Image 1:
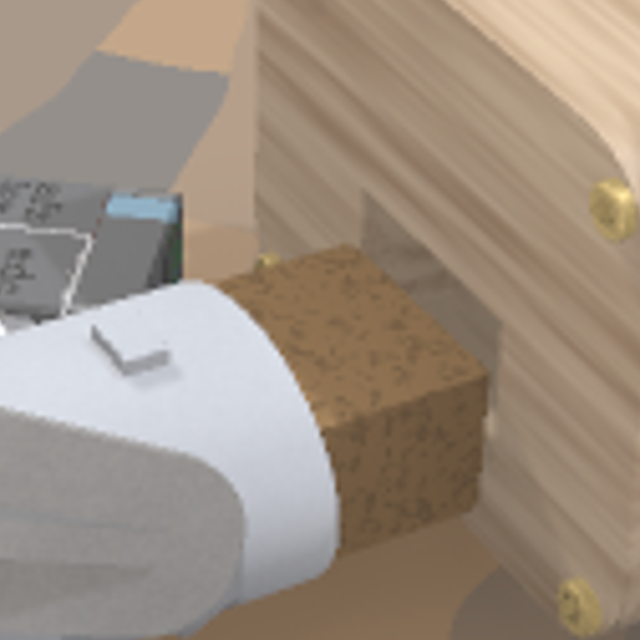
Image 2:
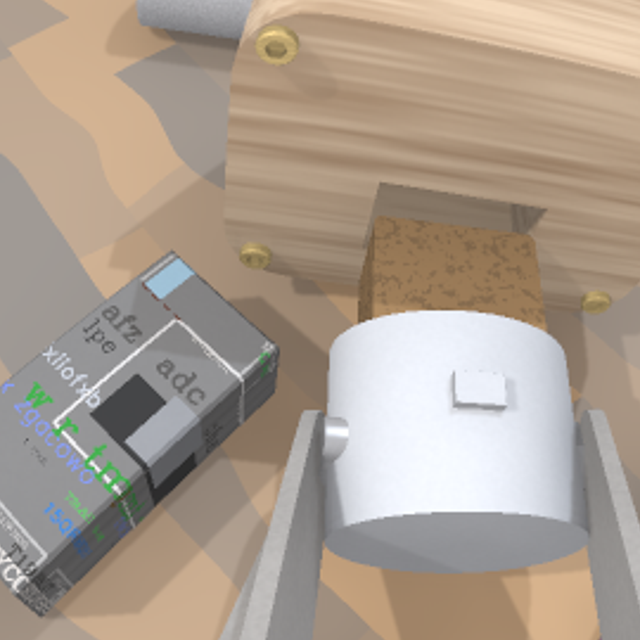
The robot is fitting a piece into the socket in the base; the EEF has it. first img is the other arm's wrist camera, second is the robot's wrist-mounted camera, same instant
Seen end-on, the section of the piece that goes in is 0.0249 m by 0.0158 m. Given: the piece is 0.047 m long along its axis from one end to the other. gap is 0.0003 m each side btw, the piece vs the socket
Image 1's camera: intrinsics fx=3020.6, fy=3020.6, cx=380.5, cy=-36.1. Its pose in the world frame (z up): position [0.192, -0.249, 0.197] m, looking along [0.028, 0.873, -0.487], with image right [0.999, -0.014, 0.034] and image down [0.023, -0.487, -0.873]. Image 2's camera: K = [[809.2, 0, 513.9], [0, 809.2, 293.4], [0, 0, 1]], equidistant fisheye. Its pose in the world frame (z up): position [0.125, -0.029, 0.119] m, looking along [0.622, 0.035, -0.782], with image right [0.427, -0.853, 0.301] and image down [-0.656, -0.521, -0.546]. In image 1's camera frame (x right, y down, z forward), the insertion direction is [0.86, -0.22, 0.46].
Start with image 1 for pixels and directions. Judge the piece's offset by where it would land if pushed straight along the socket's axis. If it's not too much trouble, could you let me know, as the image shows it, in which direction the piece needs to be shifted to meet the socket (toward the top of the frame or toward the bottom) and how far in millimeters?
Toward the top of the frame, 4 mm
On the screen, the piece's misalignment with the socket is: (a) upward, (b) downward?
(b) downward
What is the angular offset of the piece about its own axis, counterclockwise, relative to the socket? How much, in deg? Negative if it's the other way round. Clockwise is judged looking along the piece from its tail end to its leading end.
0
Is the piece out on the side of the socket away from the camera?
Yes
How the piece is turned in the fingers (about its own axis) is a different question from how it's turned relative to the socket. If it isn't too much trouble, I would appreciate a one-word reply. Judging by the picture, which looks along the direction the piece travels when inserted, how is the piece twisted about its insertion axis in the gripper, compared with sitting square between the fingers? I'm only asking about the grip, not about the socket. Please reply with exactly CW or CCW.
CW
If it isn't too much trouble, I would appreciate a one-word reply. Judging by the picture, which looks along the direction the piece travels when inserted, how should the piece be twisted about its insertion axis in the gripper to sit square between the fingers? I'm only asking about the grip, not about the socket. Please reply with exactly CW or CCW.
CCW
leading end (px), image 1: [417, 371]
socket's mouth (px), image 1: [427, 322]
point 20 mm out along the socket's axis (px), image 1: [244, 381]
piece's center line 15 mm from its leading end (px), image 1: [284, 414]
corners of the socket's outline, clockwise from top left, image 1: [363, 187], [501, 322], [492, 463], [358, 322]
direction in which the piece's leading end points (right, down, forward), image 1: [0.85, -0.21, 0.49]
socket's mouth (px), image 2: [451, 229]
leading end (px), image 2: [444, 255]
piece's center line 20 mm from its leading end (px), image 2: [449, 363]
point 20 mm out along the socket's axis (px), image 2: [452, 341]
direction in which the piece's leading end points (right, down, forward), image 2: [-0.09, -0.81, 0.57]
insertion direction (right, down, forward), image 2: [-0.05, -0.83, 0.56]
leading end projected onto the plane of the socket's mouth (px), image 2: [444, 250]
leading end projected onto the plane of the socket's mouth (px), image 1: [425, 368]
